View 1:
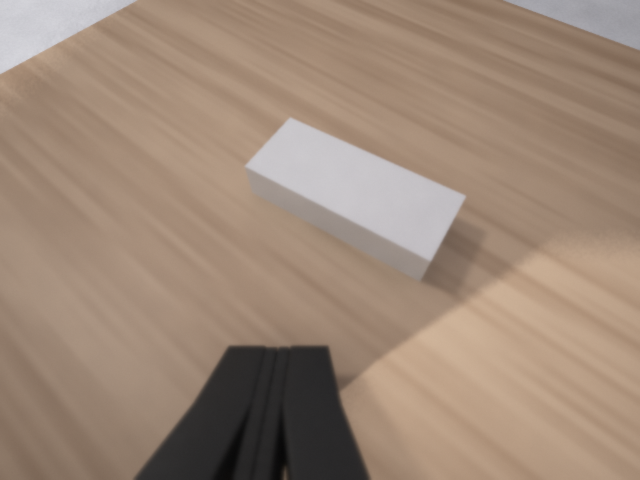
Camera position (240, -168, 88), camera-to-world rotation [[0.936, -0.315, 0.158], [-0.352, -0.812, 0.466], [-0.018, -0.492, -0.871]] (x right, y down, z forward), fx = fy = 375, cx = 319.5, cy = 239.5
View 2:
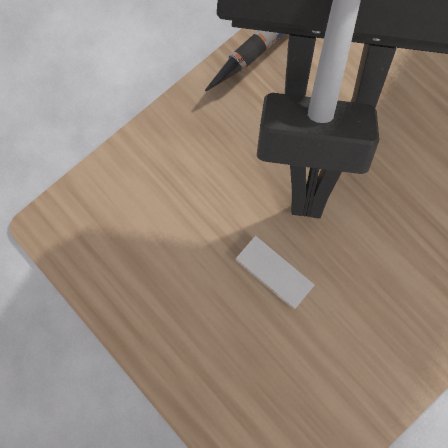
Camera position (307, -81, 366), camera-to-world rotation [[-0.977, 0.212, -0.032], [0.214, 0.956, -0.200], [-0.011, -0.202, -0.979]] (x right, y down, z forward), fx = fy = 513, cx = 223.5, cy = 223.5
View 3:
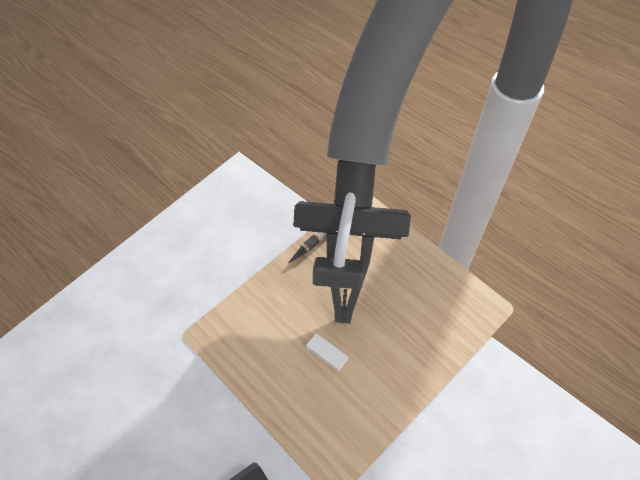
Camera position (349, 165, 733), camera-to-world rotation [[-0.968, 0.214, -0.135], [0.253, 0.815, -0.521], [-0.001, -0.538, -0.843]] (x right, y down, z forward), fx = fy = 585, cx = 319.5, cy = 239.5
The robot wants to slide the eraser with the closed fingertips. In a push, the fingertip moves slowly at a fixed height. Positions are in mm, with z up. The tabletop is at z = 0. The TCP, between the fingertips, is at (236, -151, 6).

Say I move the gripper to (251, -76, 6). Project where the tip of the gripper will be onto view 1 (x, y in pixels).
(252, 119)

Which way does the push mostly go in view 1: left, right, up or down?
up

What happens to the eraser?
It slides, and turns clockwise by about 30° (seen from above).
